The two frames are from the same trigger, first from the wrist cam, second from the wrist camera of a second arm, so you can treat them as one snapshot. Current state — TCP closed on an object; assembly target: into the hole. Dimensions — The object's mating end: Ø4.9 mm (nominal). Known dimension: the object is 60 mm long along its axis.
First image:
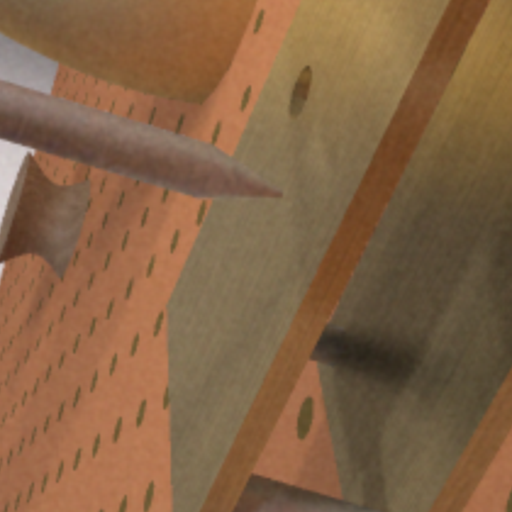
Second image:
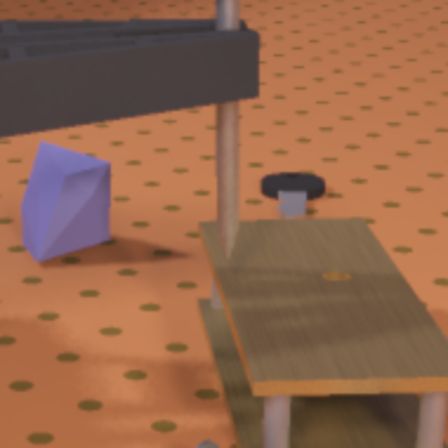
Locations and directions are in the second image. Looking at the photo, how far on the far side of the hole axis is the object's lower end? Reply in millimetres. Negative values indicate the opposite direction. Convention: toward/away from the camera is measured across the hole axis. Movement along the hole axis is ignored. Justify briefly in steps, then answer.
The second image: tip at (227, 258), hole at (336, 276)
The first image: tip at (281, 194), hole at (300, 93)
Let g be the gap along the axis, d the offset away from the second image's camera, and s the offset to the right in the second image
s ≈ -24.0 mm
In the second image it looks 2.8 mm out along the axis: 0.94 g + 0.35 d + 0.01 s = 2.8
In the first image it looks 9.1 mm across the axis (down is positive): 0.83 d - 0.56 s = 9.1
Solving: g = 5.2 mm, d = -5.2 mm
=> -5.2
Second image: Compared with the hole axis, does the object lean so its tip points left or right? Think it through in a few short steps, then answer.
Tip at (227, 258)
50 mm back along its center line: (227, 32)
If it were straight, that would be at (233, 32)
The difference has a component of 6.6 px left
At about 4.85 px/mm, that's 6.6 / 4.85 = 1.4 mm
Its back end leans asin(1.4 / 50) = 2° that way, so its tip points right
=> Right
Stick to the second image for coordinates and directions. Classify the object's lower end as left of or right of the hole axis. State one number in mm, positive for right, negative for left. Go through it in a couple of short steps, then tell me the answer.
Tip at (227, 258), hole at (336, 276)
Gap along the axis ≈ 5.3 mm
Pushed straight in, it lands at (227, 280)
Its miss has a component of 109.1 px left
Scale that way ≈ 4.56 px/mm
Offset = 109.1 / 4.56 = 23.9 mm
=> -23.9
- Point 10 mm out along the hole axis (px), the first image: (213, 64)
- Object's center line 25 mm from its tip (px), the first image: (13, 113)
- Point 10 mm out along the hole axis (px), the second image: (339, 233)
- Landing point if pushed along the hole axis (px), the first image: (337, 212)
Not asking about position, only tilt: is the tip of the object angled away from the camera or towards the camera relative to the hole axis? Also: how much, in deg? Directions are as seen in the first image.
Away, 1°
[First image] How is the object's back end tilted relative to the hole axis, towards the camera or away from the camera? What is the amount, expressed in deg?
Towards, 1°
